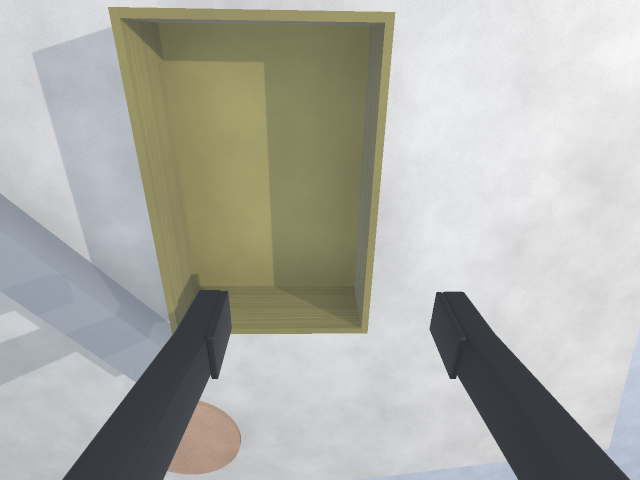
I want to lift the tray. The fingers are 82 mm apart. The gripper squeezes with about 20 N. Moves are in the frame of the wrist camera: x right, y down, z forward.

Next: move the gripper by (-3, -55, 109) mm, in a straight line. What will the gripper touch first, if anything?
The tray

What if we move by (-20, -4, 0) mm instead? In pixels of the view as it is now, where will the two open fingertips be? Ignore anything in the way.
(181, 299) and (383, 300)

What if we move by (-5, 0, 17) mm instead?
(228, 303) and (411, 304)
